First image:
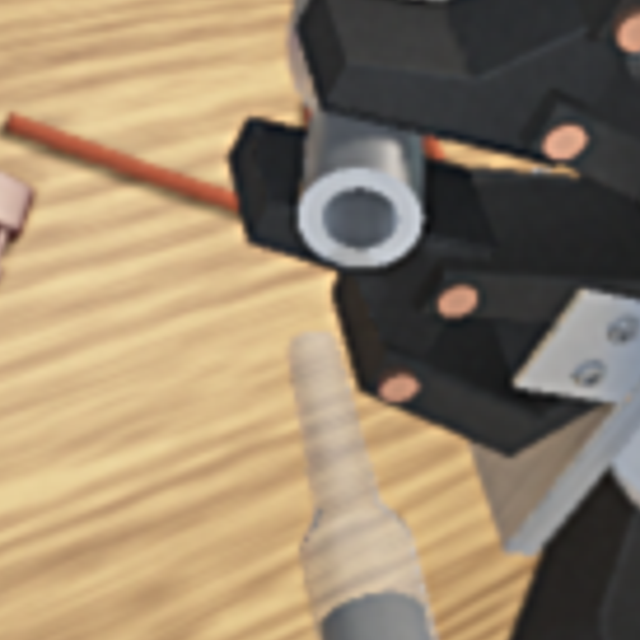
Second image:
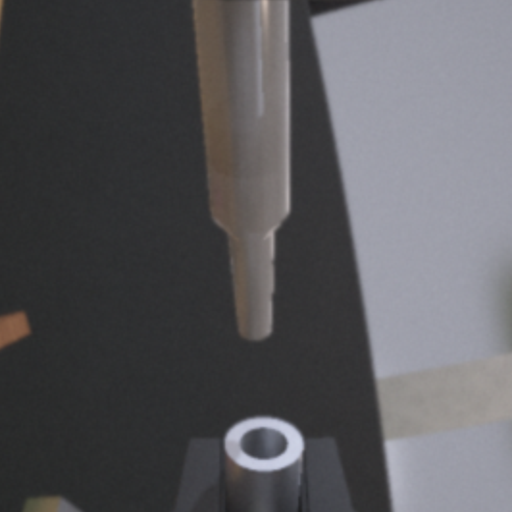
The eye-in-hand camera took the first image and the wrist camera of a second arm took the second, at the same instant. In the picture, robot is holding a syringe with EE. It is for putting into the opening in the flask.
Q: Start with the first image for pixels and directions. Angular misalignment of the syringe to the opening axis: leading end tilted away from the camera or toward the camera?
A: Toward
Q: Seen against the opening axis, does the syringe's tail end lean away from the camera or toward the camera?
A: Away
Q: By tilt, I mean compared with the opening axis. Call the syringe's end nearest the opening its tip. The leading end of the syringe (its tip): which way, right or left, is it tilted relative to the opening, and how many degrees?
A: Left, 13°
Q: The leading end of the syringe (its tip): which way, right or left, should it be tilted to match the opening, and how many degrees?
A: Right, 13°
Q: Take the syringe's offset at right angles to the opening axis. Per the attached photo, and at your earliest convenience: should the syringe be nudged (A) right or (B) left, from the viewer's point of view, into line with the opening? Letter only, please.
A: A
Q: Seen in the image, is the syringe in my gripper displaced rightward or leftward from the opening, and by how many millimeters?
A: Leftward, 4 mm
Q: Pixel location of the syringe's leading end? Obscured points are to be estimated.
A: x=312, y=347
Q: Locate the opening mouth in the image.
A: x=360, y=218
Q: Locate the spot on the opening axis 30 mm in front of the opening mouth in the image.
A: x=347, y=428
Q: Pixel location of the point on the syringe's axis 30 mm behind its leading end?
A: x=374, y=630
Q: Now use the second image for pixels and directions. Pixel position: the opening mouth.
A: x=263, y=443
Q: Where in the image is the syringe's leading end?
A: x=254, y=328
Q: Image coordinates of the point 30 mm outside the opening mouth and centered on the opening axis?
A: x=268, y=274
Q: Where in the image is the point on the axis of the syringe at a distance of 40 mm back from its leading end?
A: x=243, y=73
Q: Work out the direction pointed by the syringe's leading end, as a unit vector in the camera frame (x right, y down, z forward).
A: [0.04, 0.72, 0.69]
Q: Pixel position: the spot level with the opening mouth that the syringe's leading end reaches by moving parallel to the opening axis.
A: x=253, y=429
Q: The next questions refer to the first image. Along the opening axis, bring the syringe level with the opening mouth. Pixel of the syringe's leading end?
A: x=323, y=219
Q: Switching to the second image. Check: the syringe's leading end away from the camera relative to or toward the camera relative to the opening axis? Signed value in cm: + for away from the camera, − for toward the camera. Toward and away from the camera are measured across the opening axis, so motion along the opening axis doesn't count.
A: 0.3
